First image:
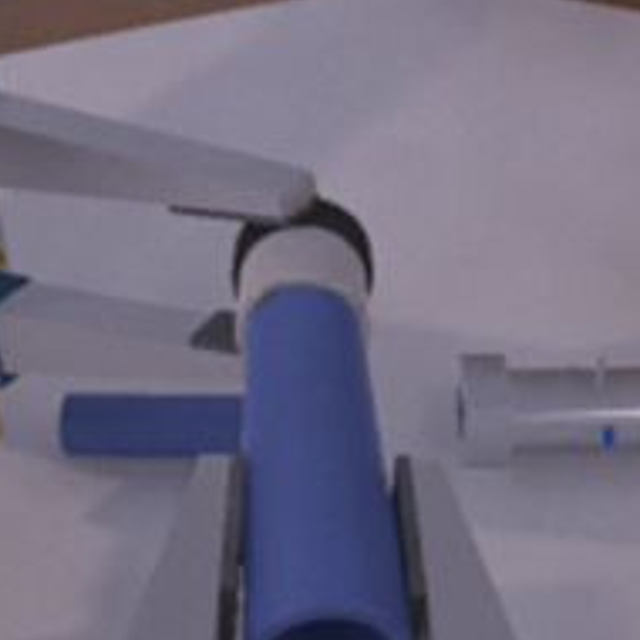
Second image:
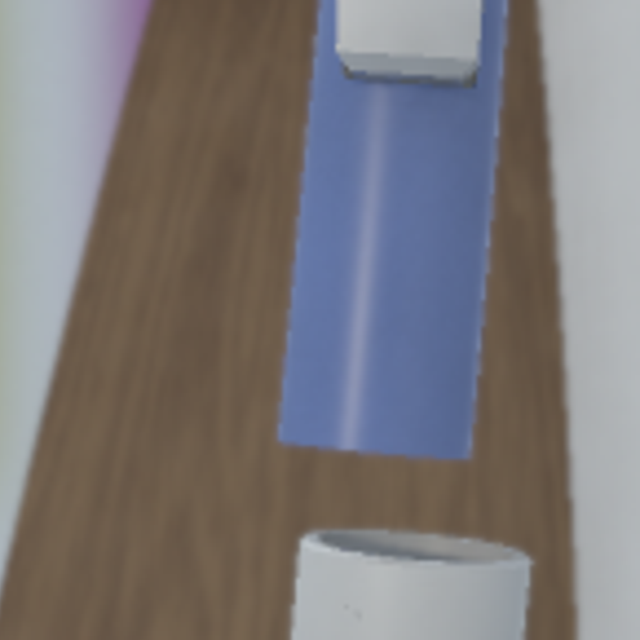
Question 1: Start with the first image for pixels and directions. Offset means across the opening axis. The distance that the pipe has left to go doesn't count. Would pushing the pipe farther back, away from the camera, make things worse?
No

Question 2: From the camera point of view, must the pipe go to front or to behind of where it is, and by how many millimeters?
To behind, 4.1 mm

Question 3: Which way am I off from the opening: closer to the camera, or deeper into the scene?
Closer to the camera.

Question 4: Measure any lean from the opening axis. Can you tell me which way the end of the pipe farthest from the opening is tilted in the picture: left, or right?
Right

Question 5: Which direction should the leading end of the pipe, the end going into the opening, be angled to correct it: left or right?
right

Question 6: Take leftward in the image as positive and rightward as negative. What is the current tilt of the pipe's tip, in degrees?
2°
